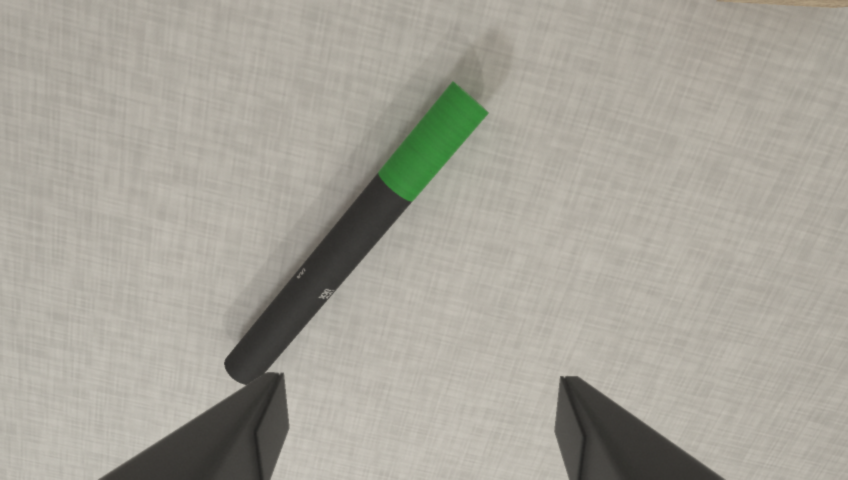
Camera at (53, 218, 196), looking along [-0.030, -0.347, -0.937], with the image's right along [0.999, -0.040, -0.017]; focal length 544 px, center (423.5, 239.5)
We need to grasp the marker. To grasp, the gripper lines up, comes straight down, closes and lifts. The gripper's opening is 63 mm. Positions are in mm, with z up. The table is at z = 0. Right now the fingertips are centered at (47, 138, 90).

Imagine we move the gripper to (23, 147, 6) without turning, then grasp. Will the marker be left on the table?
No

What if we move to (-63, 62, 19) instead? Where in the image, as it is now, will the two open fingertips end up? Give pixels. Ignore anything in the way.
(87, 453) and (240, 456)

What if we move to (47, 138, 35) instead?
(329, 296) and (521, 298)

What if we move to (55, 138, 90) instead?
(318, 399) and (589, 403)

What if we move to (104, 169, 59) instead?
(514, 227) and (753, 229)

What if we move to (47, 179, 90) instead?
(262, 237) and (565, 239)

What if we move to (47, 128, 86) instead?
(296, 425) and (551, 428)

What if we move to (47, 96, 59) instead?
(329, 451) and (529, 454)
